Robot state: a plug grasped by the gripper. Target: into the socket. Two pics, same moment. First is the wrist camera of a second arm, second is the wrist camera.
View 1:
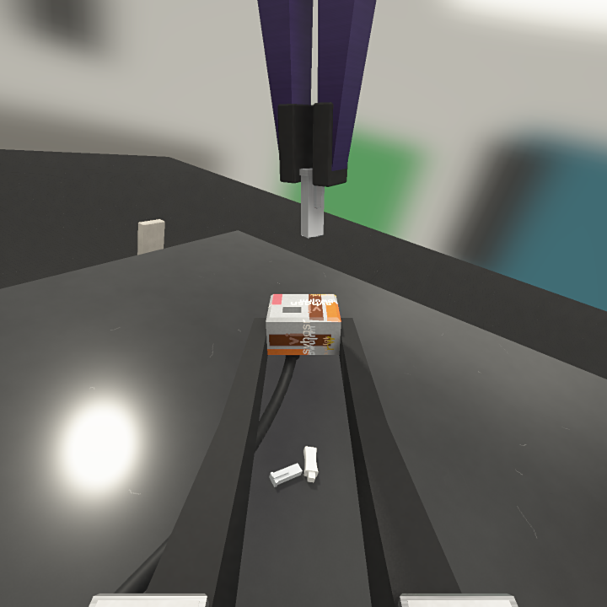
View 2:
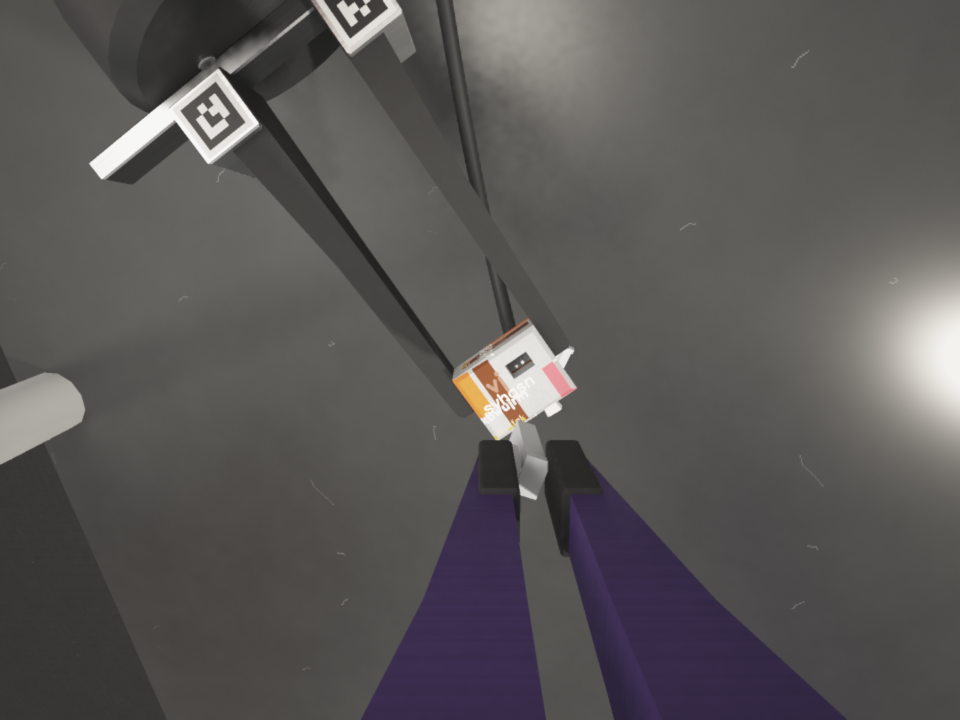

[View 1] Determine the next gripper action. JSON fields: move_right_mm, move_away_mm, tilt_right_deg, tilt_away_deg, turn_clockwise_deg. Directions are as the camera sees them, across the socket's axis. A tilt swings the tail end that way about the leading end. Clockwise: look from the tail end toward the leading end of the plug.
{"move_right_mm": -7.7, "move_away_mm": -7.9, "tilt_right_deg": 0, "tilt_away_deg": -2, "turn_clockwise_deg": 36}
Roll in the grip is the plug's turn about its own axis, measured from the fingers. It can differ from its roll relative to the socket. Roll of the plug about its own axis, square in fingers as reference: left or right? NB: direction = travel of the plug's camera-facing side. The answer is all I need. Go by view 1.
Left
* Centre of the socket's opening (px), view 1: (291, 309)
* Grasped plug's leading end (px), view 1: (312, 235)
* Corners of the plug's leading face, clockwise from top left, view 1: (300, 235), (315, 233), (323, 235), (308, 238)
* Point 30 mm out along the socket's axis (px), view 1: (290, 233)
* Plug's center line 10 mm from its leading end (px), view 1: (312, 208)
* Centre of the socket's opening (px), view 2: (520, 365)
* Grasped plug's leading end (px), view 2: (520, 434)
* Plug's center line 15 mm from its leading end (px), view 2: (527, 460)
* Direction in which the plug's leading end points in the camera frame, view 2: [-0.02, -0.23, 0.97]
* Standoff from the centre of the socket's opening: 26.9 mm
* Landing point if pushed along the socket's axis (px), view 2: (513, 402)
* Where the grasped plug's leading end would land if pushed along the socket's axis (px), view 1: (311, 300)
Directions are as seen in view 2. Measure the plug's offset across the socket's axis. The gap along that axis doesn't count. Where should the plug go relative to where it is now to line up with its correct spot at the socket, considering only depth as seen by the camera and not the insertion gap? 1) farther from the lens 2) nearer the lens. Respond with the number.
2
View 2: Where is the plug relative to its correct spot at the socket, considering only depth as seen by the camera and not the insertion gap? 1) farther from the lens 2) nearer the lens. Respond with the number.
1
